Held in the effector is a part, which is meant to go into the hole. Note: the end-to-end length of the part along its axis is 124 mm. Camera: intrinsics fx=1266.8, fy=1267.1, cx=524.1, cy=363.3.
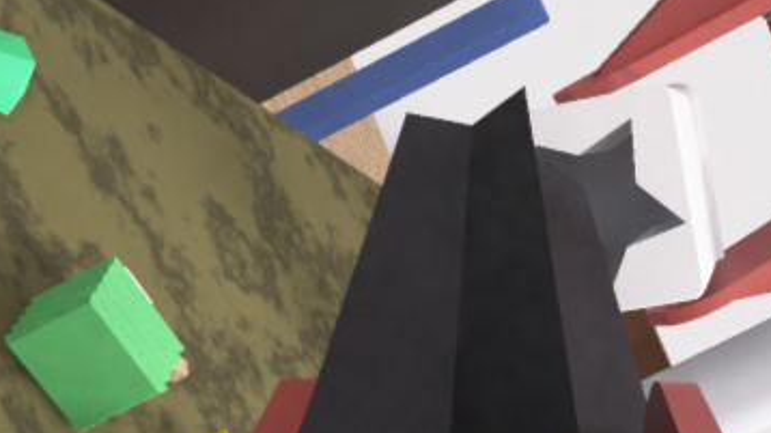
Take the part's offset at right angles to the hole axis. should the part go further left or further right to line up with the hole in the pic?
further right
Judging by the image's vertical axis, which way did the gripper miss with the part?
Up
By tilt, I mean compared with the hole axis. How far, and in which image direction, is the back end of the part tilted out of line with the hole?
12° to the right
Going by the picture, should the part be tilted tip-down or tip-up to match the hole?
tip-down
